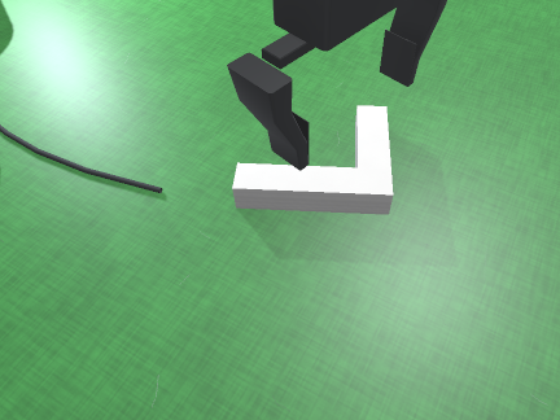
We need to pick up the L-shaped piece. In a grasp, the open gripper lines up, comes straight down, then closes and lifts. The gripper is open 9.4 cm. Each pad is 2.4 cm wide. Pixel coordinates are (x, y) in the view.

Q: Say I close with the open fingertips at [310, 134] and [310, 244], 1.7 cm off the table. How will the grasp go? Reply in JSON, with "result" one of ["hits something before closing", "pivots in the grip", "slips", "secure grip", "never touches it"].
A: {"result": "secure grip"}
